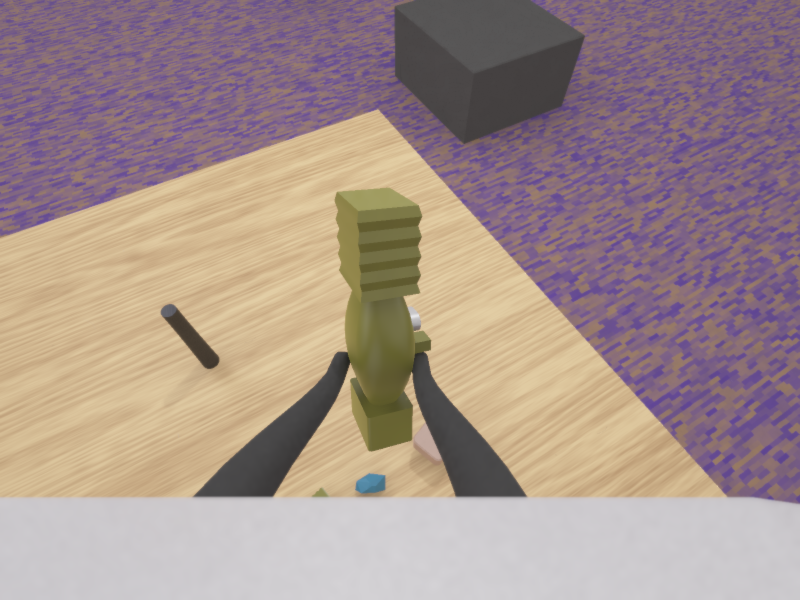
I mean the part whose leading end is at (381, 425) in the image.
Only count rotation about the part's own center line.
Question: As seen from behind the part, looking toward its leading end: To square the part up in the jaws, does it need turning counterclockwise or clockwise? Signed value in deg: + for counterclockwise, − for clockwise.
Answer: -21
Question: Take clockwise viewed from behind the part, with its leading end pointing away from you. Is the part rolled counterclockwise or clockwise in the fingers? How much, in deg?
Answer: counterclockwise, 21 degrees
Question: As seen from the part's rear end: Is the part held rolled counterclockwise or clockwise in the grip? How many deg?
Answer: counterclockwise, 21 degrees
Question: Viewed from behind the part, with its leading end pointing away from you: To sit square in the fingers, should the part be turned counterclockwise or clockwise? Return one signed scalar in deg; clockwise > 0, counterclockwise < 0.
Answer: +21
